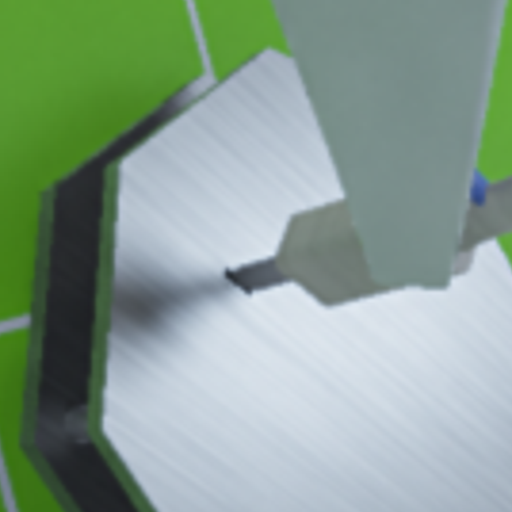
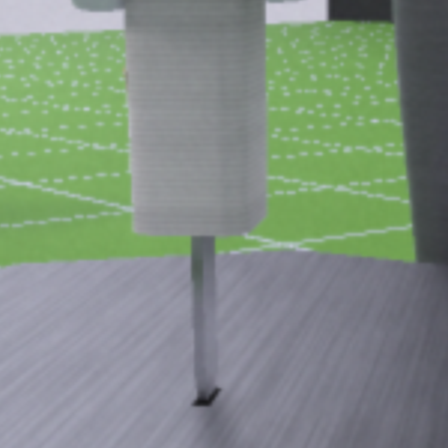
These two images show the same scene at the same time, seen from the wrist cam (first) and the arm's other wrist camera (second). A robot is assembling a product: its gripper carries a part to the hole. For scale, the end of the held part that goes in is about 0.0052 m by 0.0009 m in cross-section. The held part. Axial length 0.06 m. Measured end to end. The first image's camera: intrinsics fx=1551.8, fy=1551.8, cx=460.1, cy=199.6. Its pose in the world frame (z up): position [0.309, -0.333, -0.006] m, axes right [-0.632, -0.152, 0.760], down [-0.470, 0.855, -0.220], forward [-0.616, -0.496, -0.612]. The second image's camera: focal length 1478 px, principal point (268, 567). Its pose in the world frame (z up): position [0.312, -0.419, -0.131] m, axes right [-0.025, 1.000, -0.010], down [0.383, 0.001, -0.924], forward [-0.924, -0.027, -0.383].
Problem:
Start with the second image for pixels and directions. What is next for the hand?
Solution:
It's lined up and straight, so slide it straight in.
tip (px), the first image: (239, 281)
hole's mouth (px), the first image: (238, 281)
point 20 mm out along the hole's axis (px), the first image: (339, 253)
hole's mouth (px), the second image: (207, 396)
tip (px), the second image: (207, 394)
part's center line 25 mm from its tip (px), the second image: (199, 95)
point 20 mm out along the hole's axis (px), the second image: (201, 160)
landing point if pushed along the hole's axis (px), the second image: (207, 396)
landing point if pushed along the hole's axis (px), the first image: (238, 281)
